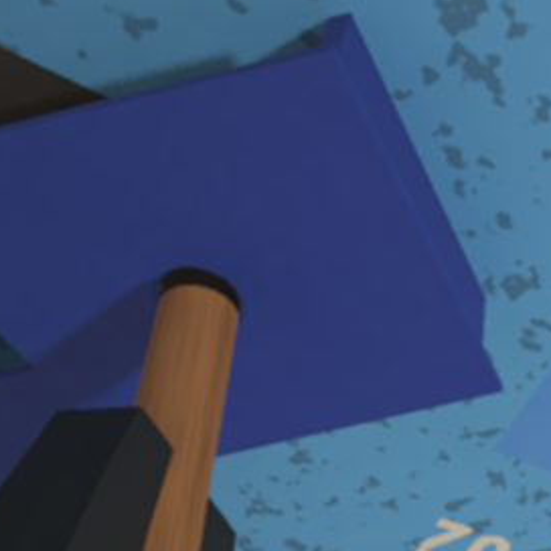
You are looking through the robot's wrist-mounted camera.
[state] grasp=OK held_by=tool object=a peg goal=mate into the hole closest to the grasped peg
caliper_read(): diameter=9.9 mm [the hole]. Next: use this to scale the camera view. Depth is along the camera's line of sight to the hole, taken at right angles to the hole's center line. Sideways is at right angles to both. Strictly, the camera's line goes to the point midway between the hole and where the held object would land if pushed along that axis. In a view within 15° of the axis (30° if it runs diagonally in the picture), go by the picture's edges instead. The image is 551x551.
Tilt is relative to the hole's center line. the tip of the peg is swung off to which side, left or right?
left
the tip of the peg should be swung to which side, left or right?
right
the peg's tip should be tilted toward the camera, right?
no
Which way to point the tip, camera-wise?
Away from the camera.
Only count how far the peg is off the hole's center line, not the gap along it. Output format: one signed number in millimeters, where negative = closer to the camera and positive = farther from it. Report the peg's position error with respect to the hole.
-3
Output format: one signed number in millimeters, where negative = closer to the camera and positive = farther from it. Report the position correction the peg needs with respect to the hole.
3
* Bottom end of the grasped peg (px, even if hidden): (200, 308)
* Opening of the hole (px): (198, 300)
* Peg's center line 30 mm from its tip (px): (163, 488)
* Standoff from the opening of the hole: 5 mm
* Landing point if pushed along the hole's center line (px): (208, 284)
